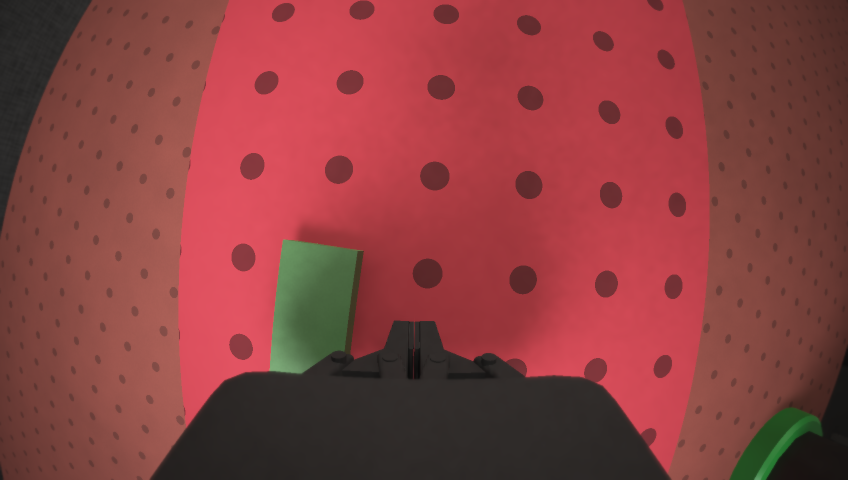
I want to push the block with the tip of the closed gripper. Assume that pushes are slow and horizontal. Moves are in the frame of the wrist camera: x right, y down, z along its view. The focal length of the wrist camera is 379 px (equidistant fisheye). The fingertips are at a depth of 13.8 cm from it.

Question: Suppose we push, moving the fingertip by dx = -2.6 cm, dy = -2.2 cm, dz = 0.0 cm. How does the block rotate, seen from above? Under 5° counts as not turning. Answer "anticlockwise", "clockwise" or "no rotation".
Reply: anticlockwise

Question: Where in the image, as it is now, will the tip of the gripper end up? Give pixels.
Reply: (344, 279)
